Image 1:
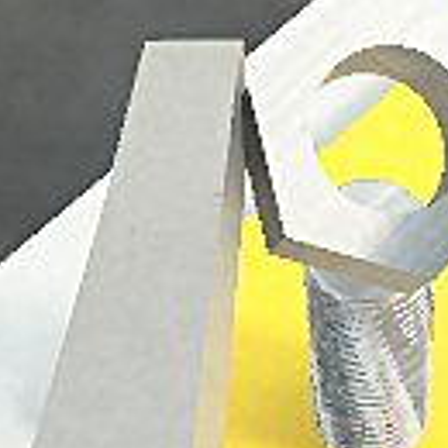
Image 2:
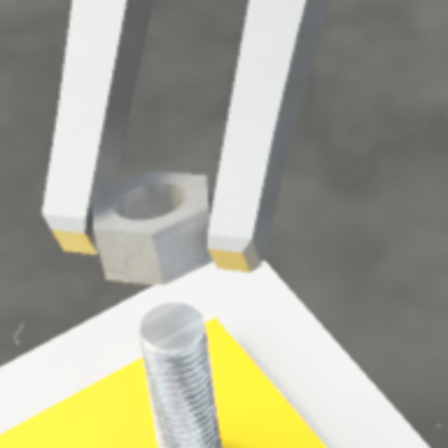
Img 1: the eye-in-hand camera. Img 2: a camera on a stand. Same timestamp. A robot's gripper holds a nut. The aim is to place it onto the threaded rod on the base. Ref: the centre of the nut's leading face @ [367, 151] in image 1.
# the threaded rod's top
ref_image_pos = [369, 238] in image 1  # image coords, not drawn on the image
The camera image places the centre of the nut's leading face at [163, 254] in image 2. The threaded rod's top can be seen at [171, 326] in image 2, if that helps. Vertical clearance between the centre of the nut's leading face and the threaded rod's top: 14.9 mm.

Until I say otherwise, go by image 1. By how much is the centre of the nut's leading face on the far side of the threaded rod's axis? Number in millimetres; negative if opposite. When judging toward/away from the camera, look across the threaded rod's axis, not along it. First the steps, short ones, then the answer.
Image 1: leading end at [367, 151], threaded rod at [369, 238]
Image 2: leading end at [163, 254], threaded rod at [171, 326]
Let g be the gap along the axis, d the offset away from image 1's camera, and s the offset to the right in image 1
s ≈ 0.0 mm
In image 1 it looks 5.4 mm out along the axis: 0.43 g + 0.9 d = 5.4
In image 2 it looks 10.1 mm out along the axis: 0.63 g - 0.73 d + 0.25 s = 10.1
Solving: g = 14.8 mm, d = -1.1 mm
Answer: -1.1

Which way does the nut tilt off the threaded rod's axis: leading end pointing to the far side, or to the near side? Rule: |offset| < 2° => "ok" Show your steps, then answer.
Leading end at [367, 151]
10 mm back along its center line: [397, 122]
If it were straight, that would be at [366, 72]
The difference has a component of 44.4 px to the near side
At about 14.67 px/mm, that's 44.4 / 14.67 = 3.0 mm
Its top leans asin(3.0 / 10) = 17° that way, so its leading end points to the far side
Answer: Far side

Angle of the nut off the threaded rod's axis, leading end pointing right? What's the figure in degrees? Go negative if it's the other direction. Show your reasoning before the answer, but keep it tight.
Leading end at [367, 151]
10 mm back along its center line: [397, 122]
If it were straight, that would be at [366, 72]
The difference has a component of 30.3 px right
At about 16.44 px/mm, that's 30.3 / 16.44 = 1.8 mm
Its top leans asin(1.8 / 10) = 10° that way, so its leading end points left
Answer: -10

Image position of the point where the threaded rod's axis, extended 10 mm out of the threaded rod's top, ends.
[368, 172]

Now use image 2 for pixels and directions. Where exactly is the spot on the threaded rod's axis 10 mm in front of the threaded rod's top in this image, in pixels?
[164, 282]

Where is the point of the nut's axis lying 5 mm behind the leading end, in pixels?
[155, 223]

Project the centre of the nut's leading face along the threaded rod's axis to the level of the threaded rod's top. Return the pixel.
[173, 320]

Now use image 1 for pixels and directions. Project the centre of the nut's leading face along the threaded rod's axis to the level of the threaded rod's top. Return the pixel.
[368, 252]
